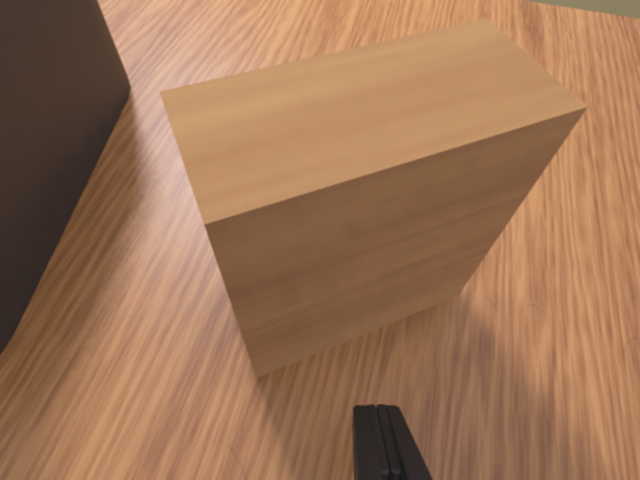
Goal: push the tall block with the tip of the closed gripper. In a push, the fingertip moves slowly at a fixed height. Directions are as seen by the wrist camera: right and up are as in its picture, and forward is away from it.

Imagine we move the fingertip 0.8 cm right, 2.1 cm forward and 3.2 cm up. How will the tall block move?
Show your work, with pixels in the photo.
The push goes from (374, 413) to (395, 251).
In the photo, it goes mostly up.
The center of mass is at (354, 224). Projected to the push's height, it's at (347, 265).
The push's line passes right of the center of mass.
Pushing up, right of the center of mass, turns it counterclockwise.
Answer: It slides, and turns counterclockwise by about 25° (seen from above).
